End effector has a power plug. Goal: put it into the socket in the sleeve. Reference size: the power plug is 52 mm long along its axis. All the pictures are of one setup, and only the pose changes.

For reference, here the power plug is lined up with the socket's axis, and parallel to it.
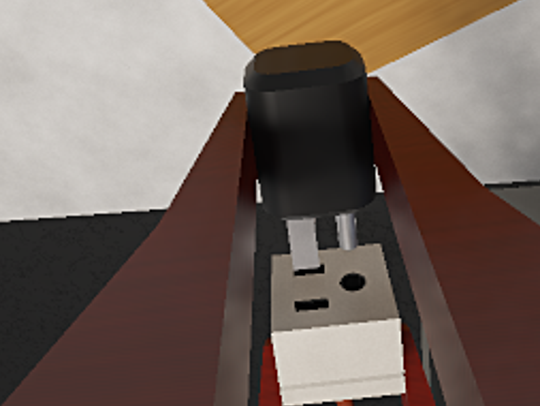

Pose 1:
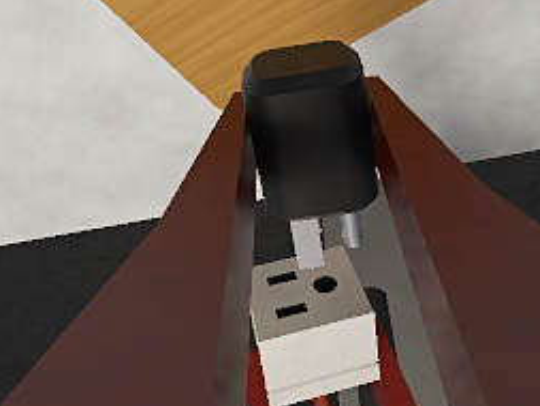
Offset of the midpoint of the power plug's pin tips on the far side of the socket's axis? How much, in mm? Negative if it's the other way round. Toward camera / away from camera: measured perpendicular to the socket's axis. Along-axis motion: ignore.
-8
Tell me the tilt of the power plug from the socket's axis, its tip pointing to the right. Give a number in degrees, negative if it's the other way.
2
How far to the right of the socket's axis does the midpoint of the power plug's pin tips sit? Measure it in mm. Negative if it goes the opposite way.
8
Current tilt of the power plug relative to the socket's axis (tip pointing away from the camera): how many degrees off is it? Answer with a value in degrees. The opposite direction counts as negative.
0
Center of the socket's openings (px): (304, 289)

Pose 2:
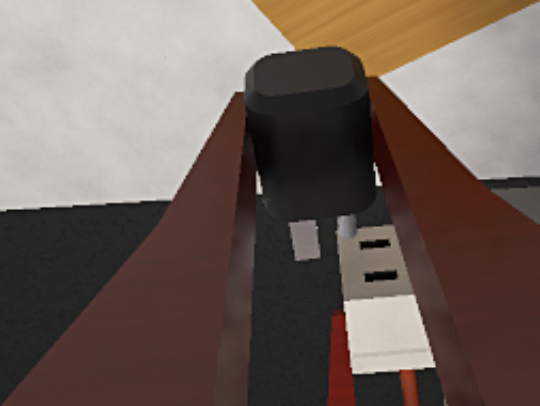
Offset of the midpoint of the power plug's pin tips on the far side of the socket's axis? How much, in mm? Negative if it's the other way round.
0
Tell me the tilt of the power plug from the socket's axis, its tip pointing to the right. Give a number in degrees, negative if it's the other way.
0
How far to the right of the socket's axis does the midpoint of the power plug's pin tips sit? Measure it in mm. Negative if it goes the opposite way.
-18
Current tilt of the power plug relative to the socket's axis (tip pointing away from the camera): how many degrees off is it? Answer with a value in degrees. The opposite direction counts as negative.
11
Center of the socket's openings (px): (397, 257)

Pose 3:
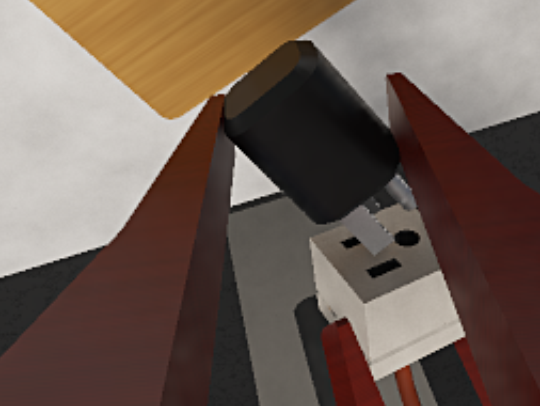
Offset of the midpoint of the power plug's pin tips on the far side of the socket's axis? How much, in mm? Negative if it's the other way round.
2
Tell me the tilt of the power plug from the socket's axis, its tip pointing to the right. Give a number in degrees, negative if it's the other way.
32
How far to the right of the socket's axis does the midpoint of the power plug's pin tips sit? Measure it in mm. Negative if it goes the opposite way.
2
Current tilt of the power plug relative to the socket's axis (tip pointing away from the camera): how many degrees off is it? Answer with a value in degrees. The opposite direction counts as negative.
9
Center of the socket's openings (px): (387, 246)
